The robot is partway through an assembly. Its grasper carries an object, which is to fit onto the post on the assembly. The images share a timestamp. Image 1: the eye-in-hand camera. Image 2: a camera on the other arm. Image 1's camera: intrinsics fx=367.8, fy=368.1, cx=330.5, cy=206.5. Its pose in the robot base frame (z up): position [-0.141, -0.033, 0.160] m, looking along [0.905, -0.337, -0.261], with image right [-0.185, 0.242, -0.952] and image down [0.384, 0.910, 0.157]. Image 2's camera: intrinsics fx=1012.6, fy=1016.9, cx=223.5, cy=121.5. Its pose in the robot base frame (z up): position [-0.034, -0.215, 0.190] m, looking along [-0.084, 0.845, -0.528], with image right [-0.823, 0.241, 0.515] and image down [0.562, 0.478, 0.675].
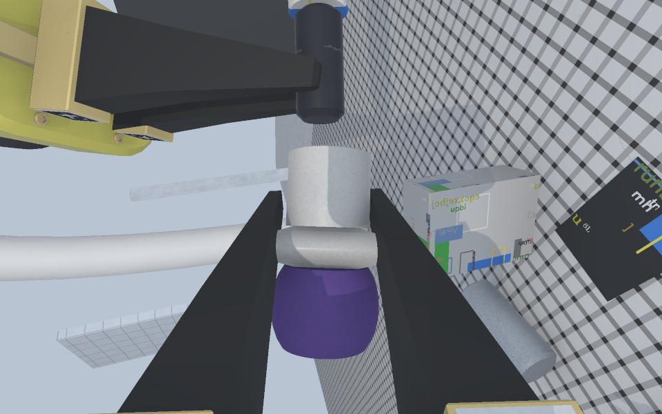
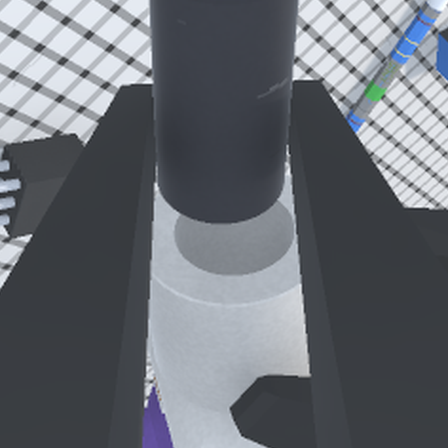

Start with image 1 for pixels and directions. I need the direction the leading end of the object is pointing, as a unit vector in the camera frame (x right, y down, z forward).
[0.03, -1.00, 0.06]
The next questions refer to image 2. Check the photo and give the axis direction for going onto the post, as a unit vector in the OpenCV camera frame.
[0.02, -0.74, -0.67]
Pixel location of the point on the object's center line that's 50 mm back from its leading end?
(246, 435)
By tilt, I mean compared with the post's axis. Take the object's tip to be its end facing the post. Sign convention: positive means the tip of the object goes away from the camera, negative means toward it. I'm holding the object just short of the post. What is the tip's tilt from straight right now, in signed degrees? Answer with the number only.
2
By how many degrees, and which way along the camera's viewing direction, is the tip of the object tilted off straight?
2° away from the camera
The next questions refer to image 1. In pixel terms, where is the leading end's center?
(330, 154)
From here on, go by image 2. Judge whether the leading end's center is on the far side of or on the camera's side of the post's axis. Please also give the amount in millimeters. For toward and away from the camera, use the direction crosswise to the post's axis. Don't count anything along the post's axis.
Far side, 4 mm
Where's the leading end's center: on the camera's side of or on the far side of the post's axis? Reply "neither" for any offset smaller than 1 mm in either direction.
Far side
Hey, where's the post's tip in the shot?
(220, 187)
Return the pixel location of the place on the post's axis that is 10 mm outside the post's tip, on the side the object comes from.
(219, 239)
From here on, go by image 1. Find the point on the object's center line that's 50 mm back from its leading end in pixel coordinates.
(324, 309)
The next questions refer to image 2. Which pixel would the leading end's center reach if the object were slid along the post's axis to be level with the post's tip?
(236, 167)
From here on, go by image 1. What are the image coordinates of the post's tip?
(320, 120)
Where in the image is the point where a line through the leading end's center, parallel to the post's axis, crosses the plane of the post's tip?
(329, 117)
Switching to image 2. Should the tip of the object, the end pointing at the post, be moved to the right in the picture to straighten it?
Yes
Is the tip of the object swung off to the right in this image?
No.
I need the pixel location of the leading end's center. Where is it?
(234, 229)
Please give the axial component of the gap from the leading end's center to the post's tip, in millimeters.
12 mm
